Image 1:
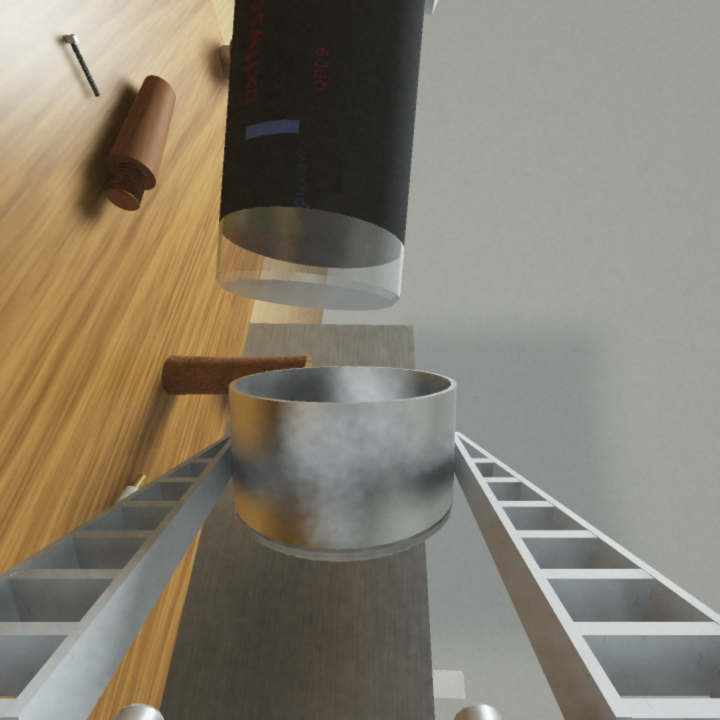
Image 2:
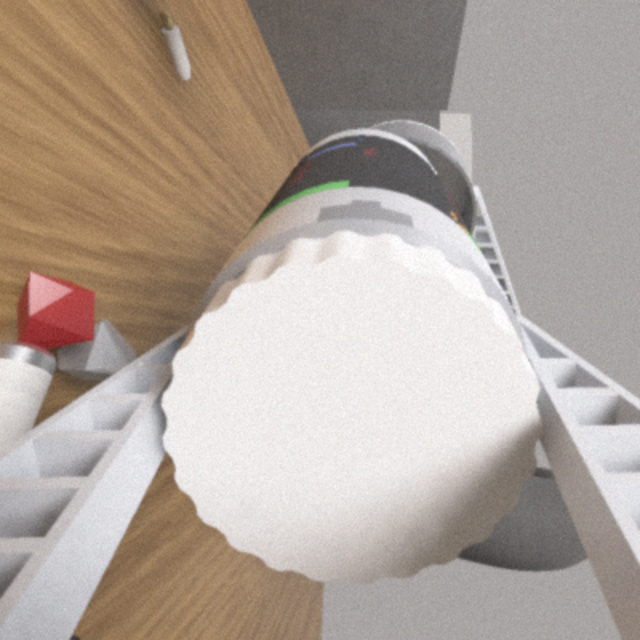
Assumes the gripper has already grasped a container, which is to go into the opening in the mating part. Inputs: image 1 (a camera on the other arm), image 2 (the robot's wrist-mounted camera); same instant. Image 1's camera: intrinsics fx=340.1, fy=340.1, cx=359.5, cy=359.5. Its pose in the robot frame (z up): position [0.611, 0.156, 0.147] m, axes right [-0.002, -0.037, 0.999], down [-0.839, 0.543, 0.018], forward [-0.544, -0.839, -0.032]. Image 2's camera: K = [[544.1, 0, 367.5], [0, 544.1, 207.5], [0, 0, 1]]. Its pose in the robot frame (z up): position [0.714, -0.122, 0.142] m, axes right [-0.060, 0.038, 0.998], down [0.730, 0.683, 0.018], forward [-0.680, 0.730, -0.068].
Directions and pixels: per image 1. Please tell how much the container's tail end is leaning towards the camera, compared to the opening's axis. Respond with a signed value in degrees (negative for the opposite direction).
-4
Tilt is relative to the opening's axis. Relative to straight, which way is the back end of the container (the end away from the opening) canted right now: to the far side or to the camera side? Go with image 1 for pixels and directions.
Far side
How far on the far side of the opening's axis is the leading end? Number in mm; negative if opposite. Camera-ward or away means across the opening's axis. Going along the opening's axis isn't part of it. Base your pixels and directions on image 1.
14.3
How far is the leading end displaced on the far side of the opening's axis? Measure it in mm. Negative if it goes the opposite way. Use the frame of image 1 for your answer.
14.3
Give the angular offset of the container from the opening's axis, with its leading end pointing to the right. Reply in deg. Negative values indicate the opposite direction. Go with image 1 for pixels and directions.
-5
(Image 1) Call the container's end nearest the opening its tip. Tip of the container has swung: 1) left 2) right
1
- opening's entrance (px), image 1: [344, 379]
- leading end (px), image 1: [310, 298]
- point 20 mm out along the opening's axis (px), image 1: [344, 318]
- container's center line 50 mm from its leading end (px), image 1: [321, 159]
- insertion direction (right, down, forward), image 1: [0.00, 0.99, 0.10]
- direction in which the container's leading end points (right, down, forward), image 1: [-0.08, 1.00, 0.02]
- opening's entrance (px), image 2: [398, 213]
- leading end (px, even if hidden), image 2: [363, 207]
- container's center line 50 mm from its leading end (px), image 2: [361, 248]
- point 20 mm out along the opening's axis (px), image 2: [396, 229]
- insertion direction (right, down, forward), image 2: [0.08, -0.34, 0.94]
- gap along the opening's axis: 27.7 mm
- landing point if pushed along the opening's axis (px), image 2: [369, 186]
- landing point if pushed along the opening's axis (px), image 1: [311, 373]
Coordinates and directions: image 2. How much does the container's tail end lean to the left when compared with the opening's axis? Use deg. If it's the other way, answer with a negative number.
-4
